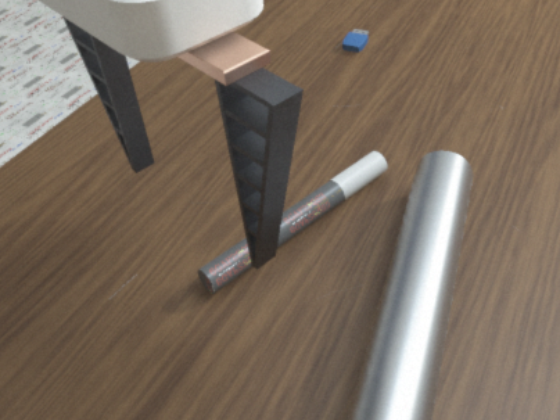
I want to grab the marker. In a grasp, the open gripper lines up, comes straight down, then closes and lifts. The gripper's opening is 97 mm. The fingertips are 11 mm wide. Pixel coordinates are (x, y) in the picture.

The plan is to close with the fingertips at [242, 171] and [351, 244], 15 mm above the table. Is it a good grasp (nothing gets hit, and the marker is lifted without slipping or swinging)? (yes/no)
no
